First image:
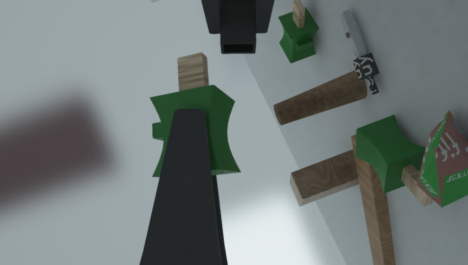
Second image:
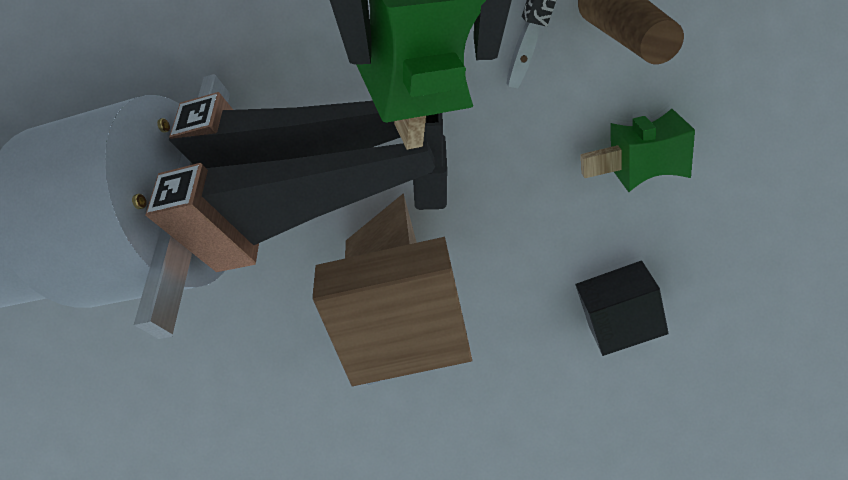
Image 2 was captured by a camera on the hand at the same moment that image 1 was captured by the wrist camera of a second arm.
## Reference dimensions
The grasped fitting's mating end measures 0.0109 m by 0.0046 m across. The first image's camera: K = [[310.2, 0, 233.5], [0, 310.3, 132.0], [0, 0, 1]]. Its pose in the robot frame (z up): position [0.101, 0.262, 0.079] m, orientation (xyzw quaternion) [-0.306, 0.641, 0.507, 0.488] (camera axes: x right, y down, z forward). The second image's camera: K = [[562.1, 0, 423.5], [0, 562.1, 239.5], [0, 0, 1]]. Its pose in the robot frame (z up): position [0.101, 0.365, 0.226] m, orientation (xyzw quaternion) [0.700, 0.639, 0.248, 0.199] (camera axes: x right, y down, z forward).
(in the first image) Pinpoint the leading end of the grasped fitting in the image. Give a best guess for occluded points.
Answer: (192, 57)

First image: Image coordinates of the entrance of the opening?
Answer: (238, 48)

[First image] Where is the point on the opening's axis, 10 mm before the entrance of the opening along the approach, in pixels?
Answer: (238, 69)

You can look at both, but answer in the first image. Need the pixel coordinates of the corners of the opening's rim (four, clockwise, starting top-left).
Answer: (223, 44), (253, 44), (252, 52), (223, 52)

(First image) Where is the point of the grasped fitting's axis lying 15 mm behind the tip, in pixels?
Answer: (194, 92)

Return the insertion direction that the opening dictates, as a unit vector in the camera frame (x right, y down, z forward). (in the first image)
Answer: [0.00, -0.95, 0.30]

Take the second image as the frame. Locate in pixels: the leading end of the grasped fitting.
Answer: (408, 135)

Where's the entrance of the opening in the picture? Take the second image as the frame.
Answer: (428, 108)

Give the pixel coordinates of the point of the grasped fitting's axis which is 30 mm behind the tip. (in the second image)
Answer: (415, 40)

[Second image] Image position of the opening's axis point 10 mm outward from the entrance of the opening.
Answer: (427, 83)

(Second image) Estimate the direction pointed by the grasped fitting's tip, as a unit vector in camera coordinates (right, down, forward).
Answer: [-0.08, 0.61, 0.79]

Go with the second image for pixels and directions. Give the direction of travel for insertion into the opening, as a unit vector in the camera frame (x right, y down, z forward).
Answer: [0.03, 0.55, 0.84]

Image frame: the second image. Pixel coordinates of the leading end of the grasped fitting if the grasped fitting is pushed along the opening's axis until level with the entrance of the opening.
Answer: (409, 154)

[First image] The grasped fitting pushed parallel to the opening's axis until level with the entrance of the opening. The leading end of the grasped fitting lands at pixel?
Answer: (192, 40)

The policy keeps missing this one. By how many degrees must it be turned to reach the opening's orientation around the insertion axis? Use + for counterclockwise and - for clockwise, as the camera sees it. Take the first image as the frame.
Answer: -19°

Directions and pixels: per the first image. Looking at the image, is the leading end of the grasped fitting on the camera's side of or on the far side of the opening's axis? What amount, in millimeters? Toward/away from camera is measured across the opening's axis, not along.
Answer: camera's side, 4.4 mm

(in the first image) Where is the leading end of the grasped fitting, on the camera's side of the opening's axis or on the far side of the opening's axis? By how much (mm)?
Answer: camera's side, 4.4 mm

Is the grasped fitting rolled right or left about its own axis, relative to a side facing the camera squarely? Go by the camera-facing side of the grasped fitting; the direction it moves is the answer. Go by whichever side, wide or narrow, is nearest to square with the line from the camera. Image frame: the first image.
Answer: left

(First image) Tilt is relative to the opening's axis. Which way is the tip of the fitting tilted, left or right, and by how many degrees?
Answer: Left, 5 degrees

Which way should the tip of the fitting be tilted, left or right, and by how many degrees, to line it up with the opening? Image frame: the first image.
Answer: Right, 5 degrees

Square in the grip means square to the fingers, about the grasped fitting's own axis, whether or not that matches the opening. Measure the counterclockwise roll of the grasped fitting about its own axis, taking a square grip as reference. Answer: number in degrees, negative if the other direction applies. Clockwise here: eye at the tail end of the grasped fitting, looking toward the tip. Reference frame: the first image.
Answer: 19

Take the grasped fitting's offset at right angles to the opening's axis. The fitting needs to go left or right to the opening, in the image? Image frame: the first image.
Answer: Right

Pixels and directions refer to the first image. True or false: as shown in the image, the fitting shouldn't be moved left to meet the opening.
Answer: True

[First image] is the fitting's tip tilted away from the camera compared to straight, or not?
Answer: no

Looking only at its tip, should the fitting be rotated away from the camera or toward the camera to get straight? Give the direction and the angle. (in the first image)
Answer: Away from the camera, 6°
